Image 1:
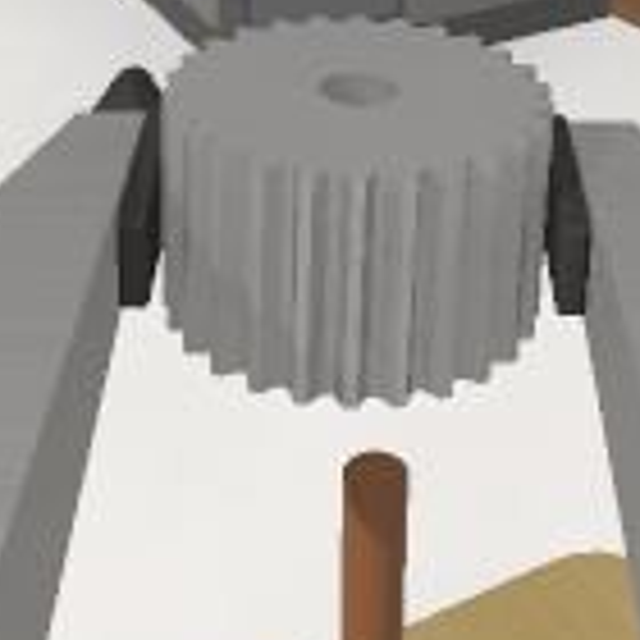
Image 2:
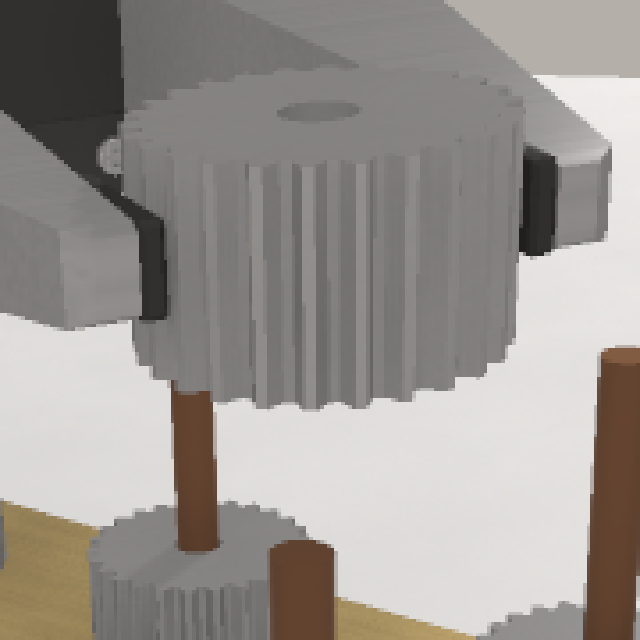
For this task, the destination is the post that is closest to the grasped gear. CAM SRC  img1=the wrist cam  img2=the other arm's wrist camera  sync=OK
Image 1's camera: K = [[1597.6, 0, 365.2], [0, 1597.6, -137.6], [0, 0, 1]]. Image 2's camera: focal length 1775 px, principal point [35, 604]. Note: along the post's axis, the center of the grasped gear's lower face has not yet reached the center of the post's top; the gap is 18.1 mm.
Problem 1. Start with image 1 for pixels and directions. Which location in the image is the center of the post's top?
[375, 473]

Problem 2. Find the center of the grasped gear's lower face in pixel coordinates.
[350, 295]

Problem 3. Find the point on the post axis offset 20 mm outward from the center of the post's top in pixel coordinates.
[381, 268]

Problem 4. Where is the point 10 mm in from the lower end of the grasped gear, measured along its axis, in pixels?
[355, 182]

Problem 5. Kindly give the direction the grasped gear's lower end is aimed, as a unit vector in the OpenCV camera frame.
[-0.04, 0.96, 0.28]

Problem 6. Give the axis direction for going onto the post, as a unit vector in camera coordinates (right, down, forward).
[-0.02, 0.95, 0.33]

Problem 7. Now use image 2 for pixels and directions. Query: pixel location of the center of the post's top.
[301, 553]

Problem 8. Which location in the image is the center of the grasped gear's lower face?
[320, 337]

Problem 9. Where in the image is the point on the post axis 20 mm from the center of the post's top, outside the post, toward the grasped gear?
[297, 322]

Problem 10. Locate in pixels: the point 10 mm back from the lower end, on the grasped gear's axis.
[319, 214]

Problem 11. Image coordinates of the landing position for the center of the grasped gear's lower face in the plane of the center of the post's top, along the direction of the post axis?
[322, 543]

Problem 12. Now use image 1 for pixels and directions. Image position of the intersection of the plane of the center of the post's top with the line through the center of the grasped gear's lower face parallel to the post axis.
[347, 480]

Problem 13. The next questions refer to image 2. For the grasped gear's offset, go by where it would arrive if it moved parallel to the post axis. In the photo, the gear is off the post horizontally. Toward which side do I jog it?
The left side

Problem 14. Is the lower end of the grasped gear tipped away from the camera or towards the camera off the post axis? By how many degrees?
3° away

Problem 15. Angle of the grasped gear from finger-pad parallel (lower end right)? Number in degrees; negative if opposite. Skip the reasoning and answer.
1

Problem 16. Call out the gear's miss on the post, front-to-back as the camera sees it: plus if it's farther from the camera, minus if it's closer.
+1.9 mm

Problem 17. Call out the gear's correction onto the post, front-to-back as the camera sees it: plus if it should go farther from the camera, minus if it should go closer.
-1.9 mm

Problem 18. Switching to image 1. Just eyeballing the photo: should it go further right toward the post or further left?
It should go further right.

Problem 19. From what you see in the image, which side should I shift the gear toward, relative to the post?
The right

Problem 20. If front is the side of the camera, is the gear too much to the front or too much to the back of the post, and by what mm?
Too much to the front, 1.0 mm.

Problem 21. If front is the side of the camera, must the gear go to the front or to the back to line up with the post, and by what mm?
To the back, 1.0 mm.
